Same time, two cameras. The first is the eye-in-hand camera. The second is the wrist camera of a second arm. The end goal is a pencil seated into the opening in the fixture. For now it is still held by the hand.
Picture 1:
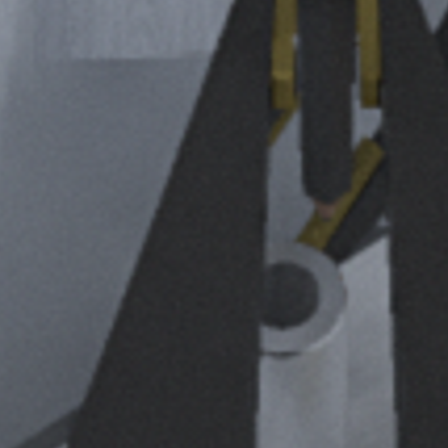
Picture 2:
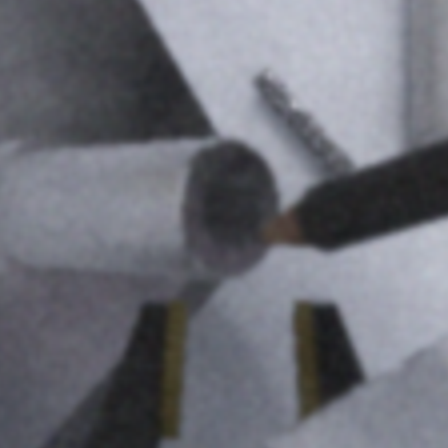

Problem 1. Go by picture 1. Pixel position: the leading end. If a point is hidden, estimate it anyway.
(326, 219)

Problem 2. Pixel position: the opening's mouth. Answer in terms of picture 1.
(283, 294)

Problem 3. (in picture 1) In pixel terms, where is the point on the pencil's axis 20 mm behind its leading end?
(326, 140)

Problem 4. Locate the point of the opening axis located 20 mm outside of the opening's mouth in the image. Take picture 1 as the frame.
(281, 189)

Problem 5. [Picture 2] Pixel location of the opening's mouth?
(232, 207)

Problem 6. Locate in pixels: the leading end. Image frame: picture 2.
(254, 240)

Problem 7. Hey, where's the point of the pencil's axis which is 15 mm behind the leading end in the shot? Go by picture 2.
(344, 211)

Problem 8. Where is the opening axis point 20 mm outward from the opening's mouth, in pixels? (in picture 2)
(347, 208)

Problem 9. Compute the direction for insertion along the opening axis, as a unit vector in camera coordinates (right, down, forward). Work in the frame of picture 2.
[-0.67, 0.14, 0.73]

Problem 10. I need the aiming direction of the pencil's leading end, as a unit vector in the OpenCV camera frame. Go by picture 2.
[-0.64, 0.36, 0.67]

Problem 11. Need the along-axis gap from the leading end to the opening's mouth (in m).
0.0104 m

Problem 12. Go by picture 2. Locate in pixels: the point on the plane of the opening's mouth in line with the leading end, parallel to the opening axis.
(197, 238)

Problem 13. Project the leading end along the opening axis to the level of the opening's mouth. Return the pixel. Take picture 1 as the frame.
(326, 273)

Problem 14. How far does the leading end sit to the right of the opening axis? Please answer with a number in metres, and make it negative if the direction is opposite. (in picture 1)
0.0061

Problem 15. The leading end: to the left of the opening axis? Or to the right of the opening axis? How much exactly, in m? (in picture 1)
right, 0.0061 m

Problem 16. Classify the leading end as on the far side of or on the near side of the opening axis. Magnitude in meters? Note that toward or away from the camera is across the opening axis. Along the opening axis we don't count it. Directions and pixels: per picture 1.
far side, 0.0033 m

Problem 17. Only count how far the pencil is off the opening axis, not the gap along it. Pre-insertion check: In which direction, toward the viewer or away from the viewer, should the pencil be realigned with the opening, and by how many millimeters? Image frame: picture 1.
Toward the viewer, 3.3 mm

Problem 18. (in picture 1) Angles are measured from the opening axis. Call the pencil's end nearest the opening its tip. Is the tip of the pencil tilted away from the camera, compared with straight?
Yes

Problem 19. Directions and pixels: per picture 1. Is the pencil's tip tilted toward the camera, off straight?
No.

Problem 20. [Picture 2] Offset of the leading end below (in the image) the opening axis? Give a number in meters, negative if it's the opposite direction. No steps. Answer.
0.0039
